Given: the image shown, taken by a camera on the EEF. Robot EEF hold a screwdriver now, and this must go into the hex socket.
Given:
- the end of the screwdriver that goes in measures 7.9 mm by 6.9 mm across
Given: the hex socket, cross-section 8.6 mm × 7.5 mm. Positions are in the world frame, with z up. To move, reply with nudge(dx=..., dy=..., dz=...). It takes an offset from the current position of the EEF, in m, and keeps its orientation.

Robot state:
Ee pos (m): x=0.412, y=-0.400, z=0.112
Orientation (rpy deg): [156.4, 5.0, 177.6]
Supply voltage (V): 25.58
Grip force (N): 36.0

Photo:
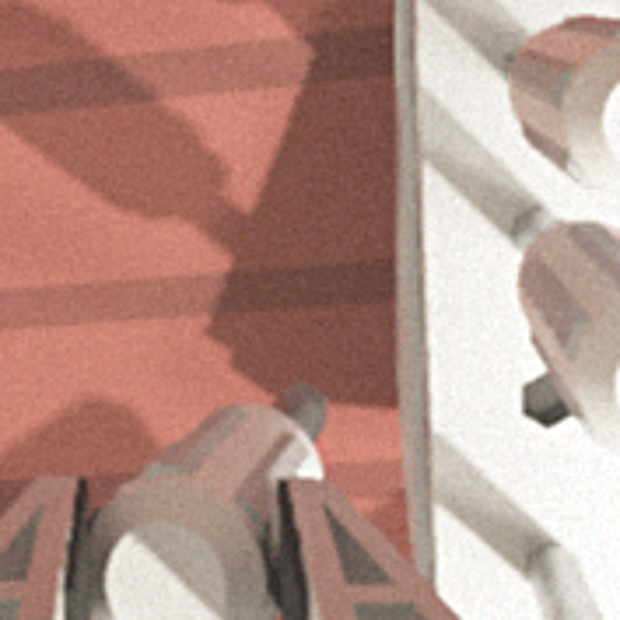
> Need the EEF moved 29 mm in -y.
nudge(dx=0.000, dy=-0.029, dz=0.000)
